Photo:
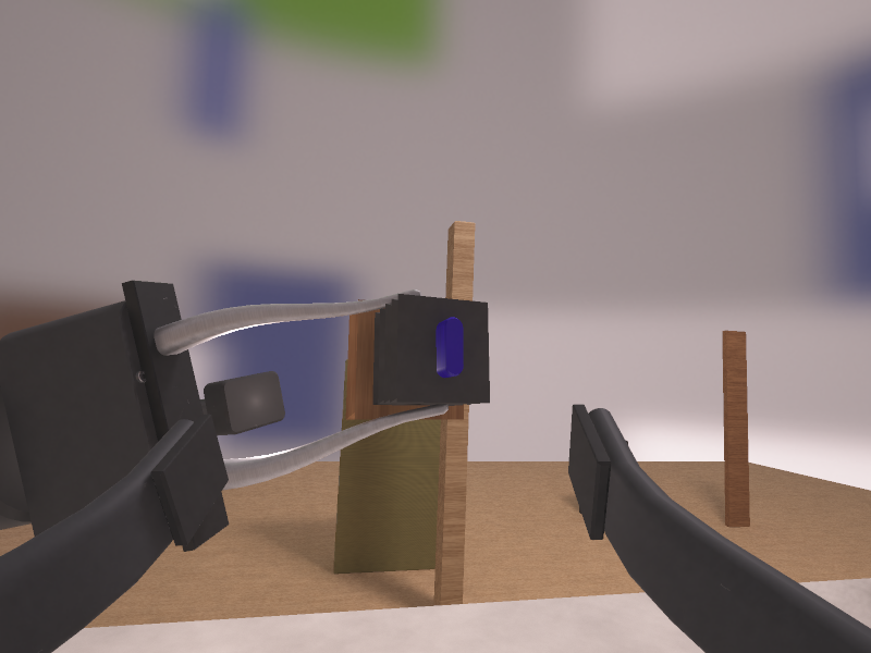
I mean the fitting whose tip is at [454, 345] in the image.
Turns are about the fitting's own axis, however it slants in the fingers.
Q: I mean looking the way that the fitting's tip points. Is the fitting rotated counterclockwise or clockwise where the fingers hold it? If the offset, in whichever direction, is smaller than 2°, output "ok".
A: counterclockwise
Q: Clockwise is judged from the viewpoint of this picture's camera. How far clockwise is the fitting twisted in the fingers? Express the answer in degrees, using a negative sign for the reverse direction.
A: 16
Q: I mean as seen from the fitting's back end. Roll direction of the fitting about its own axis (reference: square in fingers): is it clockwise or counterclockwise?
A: counterclockwise
